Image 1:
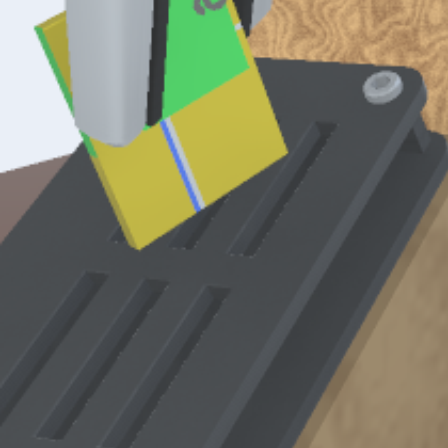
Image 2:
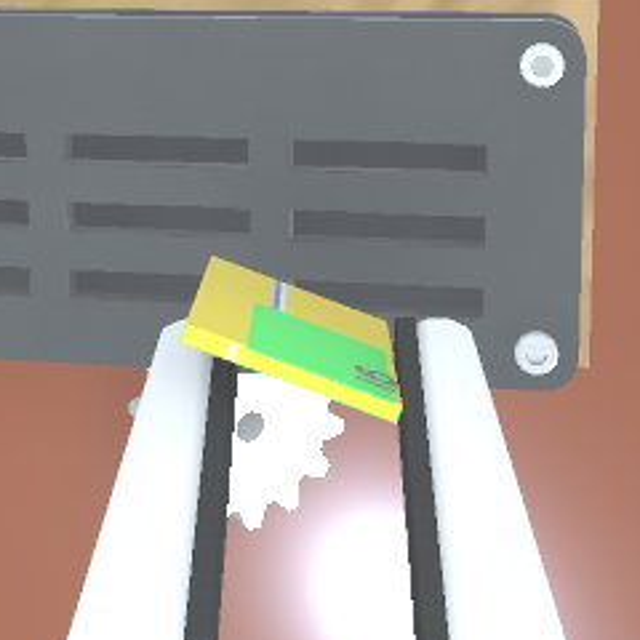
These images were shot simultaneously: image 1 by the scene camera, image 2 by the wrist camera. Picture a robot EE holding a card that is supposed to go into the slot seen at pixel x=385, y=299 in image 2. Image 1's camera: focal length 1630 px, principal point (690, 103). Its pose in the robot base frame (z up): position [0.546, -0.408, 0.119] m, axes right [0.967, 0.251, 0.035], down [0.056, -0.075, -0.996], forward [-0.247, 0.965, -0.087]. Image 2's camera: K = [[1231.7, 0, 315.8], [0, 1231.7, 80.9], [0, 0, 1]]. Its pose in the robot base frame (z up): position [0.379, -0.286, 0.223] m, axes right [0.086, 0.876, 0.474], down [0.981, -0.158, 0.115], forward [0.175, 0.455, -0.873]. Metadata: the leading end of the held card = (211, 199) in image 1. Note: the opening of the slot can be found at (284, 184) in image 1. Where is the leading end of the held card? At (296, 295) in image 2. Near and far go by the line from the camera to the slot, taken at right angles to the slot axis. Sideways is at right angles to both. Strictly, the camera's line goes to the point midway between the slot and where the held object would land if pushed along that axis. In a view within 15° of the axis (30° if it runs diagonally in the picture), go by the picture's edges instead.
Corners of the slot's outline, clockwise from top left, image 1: (314, 120), (338, 122), (252, 255), (227, 252)
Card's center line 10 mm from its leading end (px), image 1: (186, 134)
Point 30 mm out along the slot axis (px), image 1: (202, 15)
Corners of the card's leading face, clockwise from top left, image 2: (211, 255), (386, 321), (380, 335), (206, 270)
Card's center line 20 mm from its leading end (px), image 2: (293, 340)
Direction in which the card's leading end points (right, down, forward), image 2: [0.00, -0.08, 1.00]
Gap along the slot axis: 7.6 mm
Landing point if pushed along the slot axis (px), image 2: (306, 278)
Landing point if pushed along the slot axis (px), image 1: (233, 239)
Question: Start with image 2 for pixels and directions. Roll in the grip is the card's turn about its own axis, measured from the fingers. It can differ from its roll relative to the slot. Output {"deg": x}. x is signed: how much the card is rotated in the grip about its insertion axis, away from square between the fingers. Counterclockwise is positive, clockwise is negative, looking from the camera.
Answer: {"deg": -21}
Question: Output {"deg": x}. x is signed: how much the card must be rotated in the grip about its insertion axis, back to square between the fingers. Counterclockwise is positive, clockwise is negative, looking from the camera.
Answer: {"deg": 21}
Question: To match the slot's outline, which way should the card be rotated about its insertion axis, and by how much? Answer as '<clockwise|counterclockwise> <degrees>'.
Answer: counterclockwise 21
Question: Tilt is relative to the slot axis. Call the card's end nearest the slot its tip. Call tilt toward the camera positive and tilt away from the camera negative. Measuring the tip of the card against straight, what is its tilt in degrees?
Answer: -7°
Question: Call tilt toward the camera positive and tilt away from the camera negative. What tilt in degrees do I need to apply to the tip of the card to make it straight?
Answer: +7°
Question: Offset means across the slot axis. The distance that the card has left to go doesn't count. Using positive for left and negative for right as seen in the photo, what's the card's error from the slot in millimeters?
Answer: +10.6 mm
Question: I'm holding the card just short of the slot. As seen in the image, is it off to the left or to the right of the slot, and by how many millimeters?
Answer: To the left, 10.6 mm
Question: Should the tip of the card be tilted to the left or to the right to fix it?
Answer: The tip should be tilted to the right.
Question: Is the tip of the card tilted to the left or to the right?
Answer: The tip is tilted to the left.
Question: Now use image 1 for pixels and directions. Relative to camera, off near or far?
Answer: Near
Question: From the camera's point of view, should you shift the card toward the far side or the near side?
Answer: The far side
